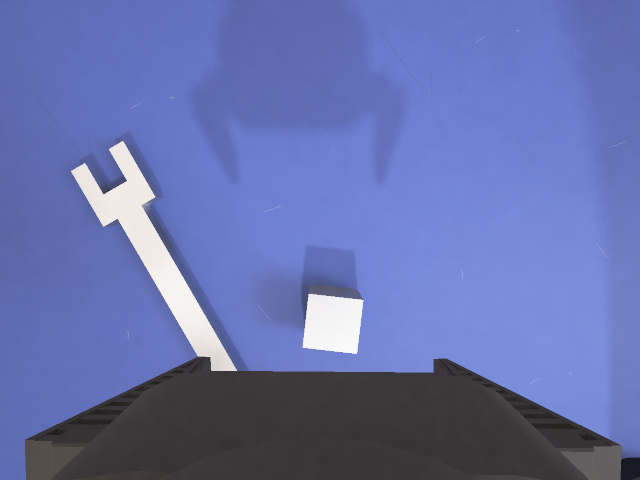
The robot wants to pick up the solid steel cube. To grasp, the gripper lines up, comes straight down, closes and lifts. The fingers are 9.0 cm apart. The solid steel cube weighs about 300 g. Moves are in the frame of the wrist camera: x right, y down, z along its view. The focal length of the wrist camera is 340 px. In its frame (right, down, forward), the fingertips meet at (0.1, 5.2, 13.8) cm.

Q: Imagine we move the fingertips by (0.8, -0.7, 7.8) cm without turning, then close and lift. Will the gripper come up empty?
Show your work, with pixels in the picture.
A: Open fingertips: (262, 309) and (404, 310)
Their height above the table: 2.8 cm
Way in: clear.
The fingers overlap it by 0.6 cm from their tips.
Width at the pads: 3.4 cm
Once gripped, the pads press on it about 5° from head-on.
Weight: about 300 g
Center of mass: (332, 316), 0.7 cm horizontally from the middle of where it's gripped
The pads can hold that.
Answer: No

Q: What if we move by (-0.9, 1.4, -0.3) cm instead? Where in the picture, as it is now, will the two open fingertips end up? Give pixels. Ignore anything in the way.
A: (185, 404) and (412, 406)

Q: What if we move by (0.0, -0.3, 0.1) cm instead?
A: (211, 359) and (432, 360)

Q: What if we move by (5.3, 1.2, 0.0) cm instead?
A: (342, 396) and (564, 398)

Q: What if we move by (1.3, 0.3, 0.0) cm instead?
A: (242, 373) and (464, 375)
